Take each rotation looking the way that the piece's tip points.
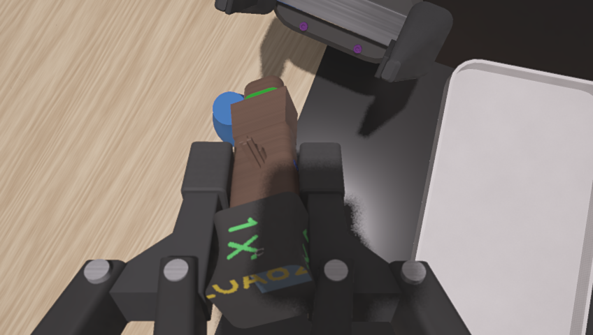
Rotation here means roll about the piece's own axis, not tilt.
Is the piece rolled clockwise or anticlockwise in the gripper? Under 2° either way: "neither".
anticlockwise
